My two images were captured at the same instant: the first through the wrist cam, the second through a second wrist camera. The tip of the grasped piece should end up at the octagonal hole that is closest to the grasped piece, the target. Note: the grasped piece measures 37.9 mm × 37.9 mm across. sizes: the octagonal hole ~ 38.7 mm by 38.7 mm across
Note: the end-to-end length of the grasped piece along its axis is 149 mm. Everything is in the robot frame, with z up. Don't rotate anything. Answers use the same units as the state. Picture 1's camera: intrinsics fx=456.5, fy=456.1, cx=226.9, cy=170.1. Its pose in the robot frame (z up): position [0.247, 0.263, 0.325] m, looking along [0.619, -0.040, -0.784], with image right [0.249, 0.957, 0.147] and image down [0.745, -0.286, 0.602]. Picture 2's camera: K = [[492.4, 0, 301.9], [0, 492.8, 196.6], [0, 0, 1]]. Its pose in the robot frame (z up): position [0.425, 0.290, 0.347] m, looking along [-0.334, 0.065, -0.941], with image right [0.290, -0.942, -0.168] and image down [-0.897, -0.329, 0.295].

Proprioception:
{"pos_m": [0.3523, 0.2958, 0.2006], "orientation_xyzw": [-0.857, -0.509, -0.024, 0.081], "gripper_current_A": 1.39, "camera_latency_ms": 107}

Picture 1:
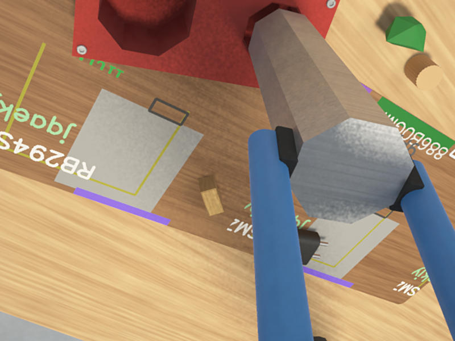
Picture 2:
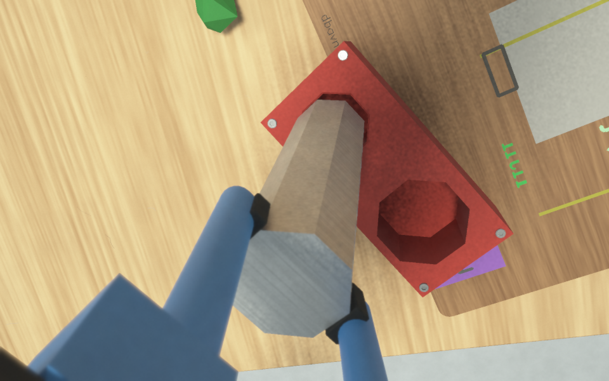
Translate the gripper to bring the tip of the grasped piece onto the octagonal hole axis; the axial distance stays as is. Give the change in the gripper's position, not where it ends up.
[0.0013, -0.0008, 0.0000]
